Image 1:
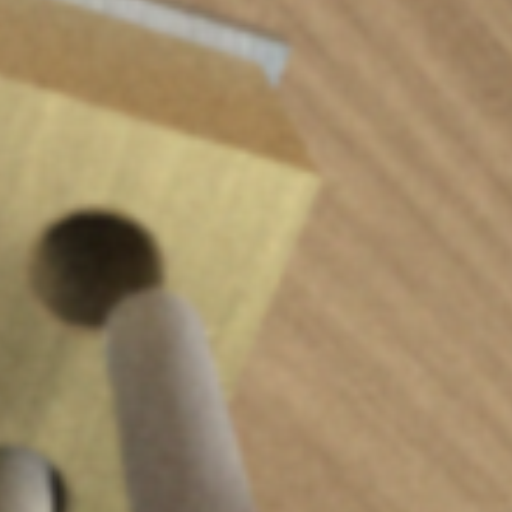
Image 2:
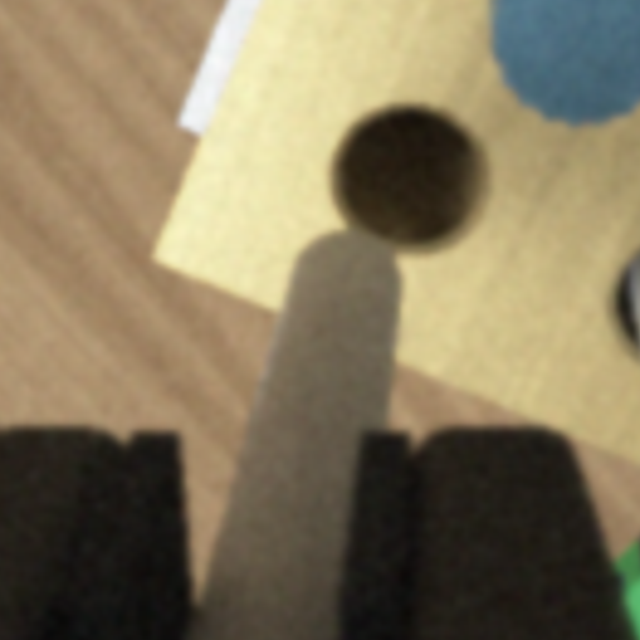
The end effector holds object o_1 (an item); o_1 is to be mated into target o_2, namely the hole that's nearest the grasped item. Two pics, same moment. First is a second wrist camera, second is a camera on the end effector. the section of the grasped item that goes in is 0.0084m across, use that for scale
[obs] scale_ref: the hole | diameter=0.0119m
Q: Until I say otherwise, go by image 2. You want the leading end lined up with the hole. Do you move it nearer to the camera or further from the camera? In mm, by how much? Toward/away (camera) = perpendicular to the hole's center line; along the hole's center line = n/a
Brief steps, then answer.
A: Image 2: leading end at (347, 279), hole at (410, 181)
Image 1: leading end at (152, 330), hole at (93, 273)
Let g be the gap along the axis, d the offset away from image 2's camera, and s the offset to the right in image 2
s ≈ -4.1 mm
In image 2 it looks 7.6 mm out along the axis: 0.33 g + 0.94 d + 0.04 s = 7.6
In image 1 it looks 5.4 mm out along the axis: 0.37 g - 0.92 d - 0.12 s = 5.4
Solving: g = 18.0 mm, d = 1.9 mm
Final answer: Nearer, 1.9 mm

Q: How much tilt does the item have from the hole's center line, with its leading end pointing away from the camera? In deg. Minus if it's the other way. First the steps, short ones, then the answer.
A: If it were straight, the item would be seen about 22° from end-on
It's seen about 21° from end-on
Its rear end leans 22 - 21 = 1° nearer to the camera, so its leading end points further from the camera
Final answer: 1

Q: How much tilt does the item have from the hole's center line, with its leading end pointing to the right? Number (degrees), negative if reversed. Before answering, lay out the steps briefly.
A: Leading end at (347, 279)
30 mm back along its center line: (313, 455)
If it were straight, that would be at (320, 470)
The difference has a component of 7.9 px to the left
At about 16.96 px/mm, that's 7.9 / 16.96 = 0.5 mm
Its rear end leans asin(0.5 / 30) = 1° that way, so its leading end points to the right
Final answer: 1
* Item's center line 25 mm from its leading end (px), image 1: (185, 482)
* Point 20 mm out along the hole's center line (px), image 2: (404, 271)
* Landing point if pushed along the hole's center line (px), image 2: (359, 197)
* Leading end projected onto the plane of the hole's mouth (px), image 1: (137, 254)

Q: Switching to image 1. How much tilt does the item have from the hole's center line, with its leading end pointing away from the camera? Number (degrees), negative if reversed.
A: -2

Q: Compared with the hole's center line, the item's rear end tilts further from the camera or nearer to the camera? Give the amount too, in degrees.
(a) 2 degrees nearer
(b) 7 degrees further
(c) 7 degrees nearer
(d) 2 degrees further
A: d

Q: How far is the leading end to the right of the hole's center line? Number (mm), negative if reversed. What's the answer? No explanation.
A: 4.4

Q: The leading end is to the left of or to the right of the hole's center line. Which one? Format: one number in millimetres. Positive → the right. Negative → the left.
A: 4.4
